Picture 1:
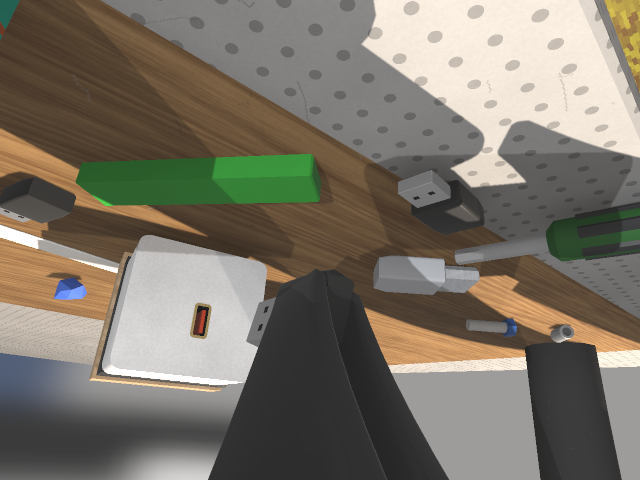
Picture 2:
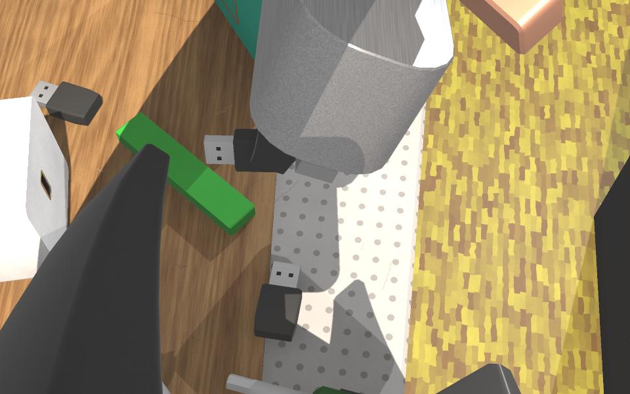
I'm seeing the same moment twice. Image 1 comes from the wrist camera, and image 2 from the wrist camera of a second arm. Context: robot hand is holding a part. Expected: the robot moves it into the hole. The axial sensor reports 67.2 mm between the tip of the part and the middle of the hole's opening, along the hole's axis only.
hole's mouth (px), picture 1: (201, 320)
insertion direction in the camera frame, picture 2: [-0.99, 0.12, -0.07]
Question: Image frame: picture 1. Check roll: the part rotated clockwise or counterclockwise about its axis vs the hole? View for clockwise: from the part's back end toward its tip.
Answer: clockwise
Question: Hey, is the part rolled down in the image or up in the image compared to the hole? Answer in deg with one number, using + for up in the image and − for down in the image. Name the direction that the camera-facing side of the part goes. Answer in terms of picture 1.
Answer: 13
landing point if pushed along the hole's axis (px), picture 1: (195, 348)
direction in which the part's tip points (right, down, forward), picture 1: [-0.64, 0.27, 0.72]
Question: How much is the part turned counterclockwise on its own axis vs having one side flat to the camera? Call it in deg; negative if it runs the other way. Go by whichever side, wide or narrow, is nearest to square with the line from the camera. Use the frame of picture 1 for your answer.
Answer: -35
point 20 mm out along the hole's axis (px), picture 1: (215, 312)
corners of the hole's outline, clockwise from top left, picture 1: (197, 305), (209, 307), (204, 336), (192, 334)
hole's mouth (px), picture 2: (45, 185)
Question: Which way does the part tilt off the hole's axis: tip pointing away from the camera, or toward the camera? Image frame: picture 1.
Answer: toward
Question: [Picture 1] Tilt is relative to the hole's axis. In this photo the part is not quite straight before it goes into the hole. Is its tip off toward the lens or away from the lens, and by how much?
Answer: Toward the lens, 8°
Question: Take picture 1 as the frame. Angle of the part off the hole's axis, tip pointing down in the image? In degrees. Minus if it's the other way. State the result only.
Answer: -5
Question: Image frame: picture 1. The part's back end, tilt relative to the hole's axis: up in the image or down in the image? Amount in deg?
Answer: down, 5 deg
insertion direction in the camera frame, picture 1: [-0.50, 0.30, 0.81]
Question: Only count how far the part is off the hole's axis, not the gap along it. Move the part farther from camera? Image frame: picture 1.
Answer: Yes
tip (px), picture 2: (205, 149)
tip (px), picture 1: (258, 324)
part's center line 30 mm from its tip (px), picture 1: (327, 307)
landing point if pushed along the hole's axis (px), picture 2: (37, 169)
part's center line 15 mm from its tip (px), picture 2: (242, 150)
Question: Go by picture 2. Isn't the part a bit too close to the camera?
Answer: Yes
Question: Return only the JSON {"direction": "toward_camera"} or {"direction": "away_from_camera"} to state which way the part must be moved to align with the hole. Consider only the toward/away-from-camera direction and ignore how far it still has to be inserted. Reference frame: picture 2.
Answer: {"direction": "away_from_camera"}
